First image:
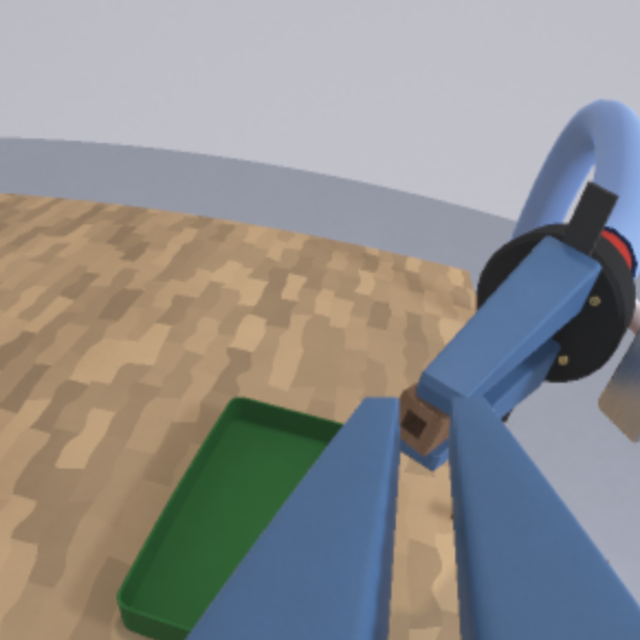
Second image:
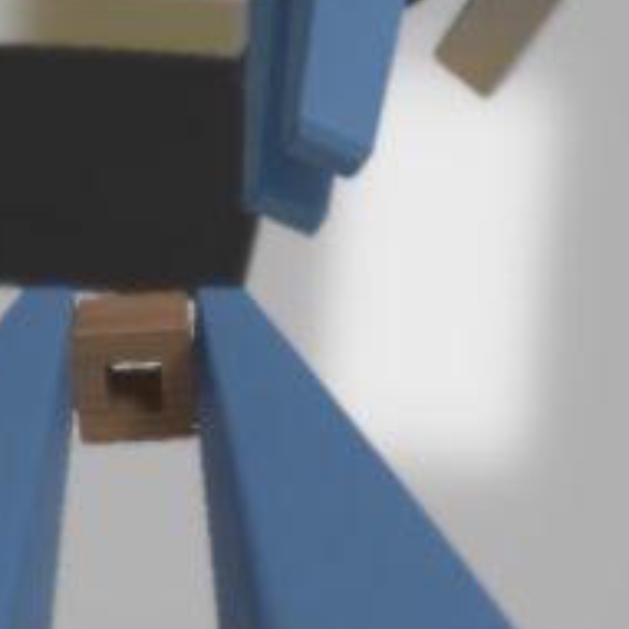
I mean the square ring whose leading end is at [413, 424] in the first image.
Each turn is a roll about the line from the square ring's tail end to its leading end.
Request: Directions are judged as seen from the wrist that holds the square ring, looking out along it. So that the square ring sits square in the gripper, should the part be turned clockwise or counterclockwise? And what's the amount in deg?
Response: clockwise, 4.4 deg
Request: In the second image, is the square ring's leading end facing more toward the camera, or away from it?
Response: away
